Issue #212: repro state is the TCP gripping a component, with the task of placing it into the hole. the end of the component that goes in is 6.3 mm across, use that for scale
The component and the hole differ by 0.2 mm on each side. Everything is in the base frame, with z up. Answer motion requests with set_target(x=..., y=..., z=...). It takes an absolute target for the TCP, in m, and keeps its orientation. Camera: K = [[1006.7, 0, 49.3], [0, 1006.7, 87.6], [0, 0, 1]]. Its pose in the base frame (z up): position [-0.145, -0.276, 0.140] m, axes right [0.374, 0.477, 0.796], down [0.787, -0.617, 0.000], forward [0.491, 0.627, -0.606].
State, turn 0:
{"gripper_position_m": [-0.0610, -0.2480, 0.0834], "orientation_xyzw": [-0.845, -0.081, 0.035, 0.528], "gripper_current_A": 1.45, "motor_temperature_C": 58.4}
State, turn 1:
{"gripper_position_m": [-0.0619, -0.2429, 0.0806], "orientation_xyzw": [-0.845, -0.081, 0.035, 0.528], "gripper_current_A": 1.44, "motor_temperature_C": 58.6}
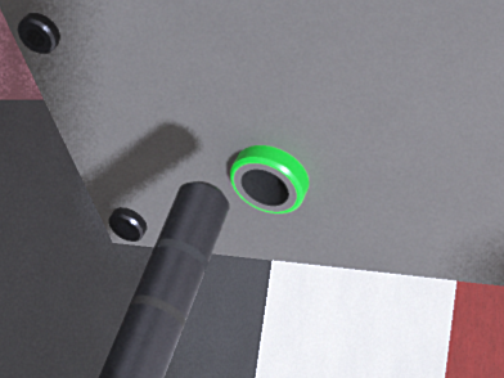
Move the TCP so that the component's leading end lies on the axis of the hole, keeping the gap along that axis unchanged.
set_target(x=-0.0500, y=-0.2429, z=0.0796)
